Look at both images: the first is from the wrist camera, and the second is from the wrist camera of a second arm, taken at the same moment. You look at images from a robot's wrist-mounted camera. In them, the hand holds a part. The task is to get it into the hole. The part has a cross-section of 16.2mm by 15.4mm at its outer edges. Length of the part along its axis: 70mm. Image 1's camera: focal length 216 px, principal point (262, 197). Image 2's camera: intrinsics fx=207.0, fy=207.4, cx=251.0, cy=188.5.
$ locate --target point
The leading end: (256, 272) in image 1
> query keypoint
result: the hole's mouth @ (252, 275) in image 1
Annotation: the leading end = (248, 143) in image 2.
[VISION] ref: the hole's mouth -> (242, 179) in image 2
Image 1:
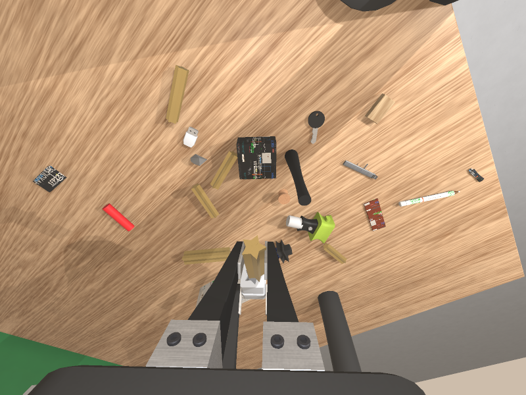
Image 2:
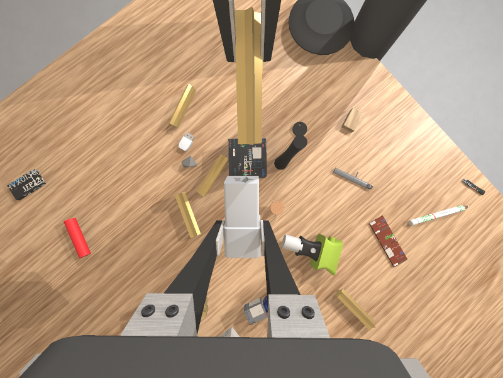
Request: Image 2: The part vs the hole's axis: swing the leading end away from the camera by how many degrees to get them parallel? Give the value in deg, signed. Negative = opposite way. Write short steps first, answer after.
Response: If it were straight, the part would be seen about 85° from end-on
It's seen about 83° from end-on
Its tail end leans 85 - 83 = 2° nearer to the camera, so its leading end points further from the camera
Final answer: -2
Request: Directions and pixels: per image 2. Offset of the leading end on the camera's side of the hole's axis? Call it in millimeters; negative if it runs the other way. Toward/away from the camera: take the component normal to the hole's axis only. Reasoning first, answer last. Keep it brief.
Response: Image 2: leading end at (248, 143), hole at (242, 179)
Image 1: leading end at (256, 272), hole at (252, 275)
Let g be the gap along the axis, d the offset away from image 2's camera, and s the offset to the right in image 2
s ≈ 4.9 mm
In image 2 it looks 23.9 mm out along the axis: 0.97 g + 0.25 d = 23.9
In image 1 it looks 1.5 mm out along the axis: 0.25 g + 0.95 d - 0.16 s = 1.5
Solving: g = 25.8 mm, d = -4.4 mm
Final answer: 4.4
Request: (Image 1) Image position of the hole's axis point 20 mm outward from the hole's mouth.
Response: (251, 269)
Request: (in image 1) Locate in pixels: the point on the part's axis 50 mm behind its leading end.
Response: (254, 256)
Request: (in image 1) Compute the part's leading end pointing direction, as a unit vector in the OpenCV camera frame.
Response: [0.01, 0.53, 0.85]
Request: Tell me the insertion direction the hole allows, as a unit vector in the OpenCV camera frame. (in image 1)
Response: [0.00, 0.56, 0.83]
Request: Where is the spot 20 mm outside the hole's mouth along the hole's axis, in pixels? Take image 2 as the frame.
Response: (241, 151)
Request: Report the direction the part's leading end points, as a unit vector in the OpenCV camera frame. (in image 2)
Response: [0.01, 0.94, 0.33]
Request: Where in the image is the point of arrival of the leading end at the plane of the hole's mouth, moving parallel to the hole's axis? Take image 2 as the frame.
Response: (249, 180)
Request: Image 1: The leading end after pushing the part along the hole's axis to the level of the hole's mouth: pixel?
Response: (257, 279)
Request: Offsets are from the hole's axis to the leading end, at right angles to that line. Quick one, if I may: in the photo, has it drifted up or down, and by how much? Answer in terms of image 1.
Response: Down, 4.4 mm
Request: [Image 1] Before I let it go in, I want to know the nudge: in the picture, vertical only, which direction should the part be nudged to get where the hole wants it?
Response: Up
